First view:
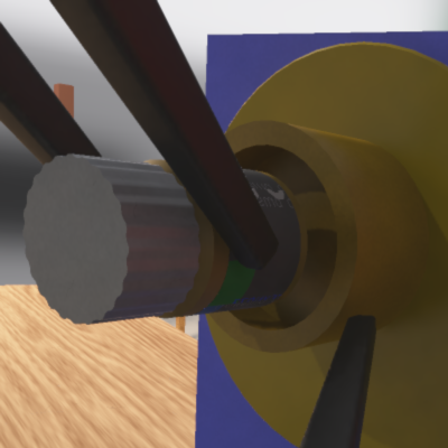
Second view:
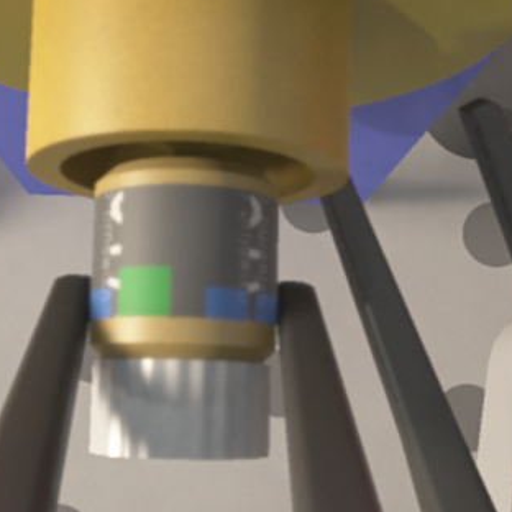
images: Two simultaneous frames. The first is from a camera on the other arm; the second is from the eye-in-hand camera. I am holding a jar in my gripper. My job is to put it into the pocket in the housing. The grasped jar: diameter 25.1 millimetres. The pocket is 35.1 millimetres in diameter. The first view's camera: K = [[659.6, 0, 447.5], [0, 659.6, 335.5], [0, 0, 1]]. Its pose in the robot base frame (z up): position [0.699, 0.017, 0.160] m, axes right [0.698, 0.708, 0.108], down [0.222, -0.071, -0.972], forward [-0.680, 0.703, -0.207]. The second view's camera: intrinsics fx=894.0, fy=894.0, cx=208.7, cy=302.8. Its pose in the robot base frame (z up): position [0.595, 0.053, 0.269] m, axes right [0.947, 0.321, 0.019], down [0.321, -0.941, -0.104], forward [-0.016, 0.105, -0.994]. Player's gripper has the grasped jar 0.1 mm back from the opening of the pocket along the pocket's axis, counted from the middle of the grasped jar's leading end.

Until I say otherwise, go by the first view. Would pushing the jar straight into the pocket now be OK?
Yes. It's lined up and straight, so slide it straight in.
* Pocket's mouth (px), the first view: (263,239)
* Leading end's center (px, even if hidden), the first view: (262,239)
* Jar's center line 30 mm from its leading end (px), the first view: (120,240)
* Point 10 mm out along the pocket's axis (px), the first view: (223,239)
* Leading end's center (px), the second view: (188,177)
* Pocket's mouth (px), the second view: (188,176)
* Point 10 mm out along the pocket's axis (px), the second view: (185,248)
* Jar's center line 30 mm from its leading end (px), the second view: (181,397)
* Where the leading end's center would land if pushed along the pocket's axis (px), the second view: (188,176)
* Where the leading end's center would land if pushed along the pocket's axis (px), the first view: (263,239)
